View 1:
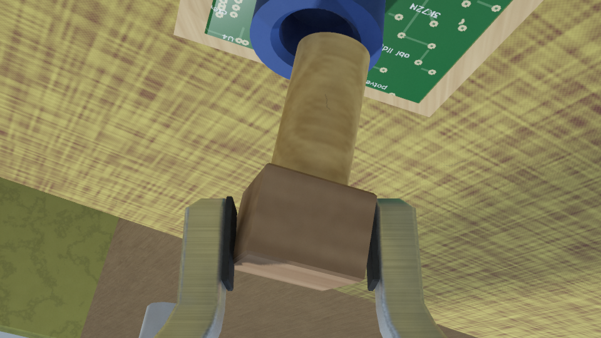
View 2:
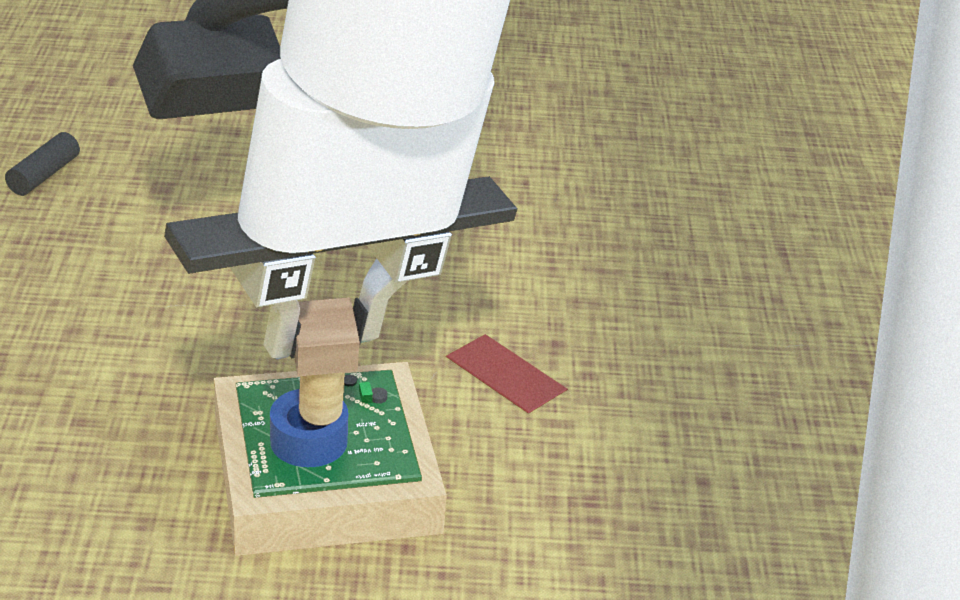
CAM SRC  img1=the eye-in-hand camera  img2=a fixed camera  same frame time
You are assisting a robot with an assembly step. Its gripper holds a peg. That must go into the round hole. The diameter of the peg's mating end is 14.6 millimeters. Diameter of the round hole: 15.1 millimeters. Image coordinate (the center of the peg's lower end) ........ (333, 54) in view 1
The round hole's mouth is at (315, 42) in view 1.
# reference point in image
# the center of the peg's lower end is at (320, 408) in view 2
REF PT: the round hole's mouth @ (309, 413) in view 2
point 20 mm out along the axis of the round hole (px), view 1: (303, 124)
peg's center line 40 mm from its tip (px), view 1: (294, 250)
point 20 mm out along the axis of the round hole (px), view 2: (309, 367)
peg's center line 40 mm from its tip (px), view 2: (324, 330)
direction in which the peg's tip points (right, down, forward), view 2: [-0.10, 0.68, 0.73]
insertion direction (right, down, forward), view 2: [-0.07, 0.80, 0.59]
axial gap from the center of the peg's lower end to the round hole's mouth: 1.5 mm
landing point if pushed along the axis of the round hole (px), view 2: (320, 411)
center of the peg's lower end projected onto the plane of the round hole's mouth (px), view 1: (334, 48)

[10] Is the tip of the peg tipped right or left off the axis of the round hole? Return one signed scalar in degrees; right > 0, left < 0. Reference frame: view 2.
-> -1

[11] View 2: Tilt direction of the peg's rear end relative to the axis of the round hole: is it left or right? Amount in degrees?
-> right, 1°

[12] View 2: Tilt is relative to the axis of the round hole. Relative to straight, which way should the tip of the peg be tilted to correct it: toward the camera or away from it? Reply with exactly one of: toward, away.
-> toward

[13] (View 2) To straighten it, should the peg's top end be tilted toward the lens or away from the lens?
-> Away from the lens, 11 degrees.

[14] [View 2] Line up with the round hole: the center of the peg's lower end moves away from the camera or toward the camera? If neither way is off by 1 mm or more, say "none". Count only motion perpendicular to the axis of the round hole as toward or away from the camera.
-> none

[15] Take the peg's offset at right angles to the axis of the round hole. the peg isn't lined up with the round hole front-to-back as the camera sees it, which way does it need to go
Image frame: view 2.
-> forward, toward the camera
